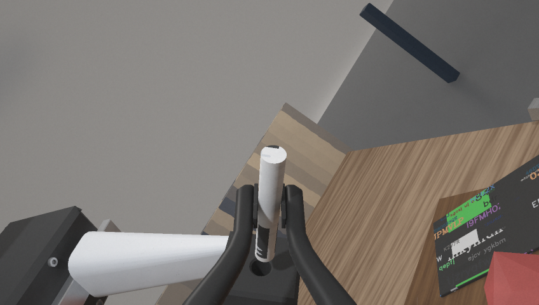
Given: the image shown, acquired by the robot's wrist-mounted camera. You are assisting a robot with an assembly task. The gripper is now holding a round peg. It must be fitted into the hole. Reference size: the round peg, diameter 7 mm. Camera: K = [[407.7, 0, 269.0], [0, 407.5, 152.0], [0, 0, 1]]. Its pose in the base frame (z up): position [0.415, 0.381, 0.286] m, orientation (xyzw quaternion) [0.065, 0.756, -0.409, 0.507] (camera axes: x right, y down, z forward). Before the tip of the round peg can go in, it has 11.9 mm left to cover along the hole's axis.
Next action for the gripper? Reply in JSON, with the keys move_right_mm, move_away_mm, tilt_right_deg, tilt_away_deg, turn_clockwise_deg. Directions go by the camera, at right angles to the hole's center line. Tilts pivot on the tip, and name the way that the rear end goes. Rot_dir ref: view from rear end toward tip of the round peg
{"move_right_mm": -1.2, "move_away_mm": 3.1, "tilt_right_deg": -2, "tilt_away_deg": 6, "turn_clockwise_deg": 0}

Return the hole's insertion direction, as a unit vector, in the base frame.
[0.86, 0.10, -0.51]

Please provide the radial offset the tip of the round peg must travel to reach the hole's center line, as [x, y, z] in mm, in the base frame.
[1.3, -2.6, 1.7]

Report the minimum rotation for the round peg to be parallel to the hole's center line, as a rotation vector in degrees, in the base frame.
[2, 4, 5]
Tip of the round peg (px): [264, 253]
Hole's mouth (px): [261, 266]
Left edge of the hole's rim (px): [251, 266]
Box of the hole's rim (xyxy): [251, 258, 271, 275]
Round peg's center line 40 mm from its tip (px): [271, 178]
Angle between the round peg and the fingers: 87°
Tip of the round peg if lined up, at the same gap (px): [261, 246]
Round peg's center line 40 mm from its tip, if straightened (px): [267, 167]
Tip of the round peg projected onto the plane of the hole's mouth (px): [264, 273]
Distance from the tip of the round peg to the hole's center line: 3.3 mm
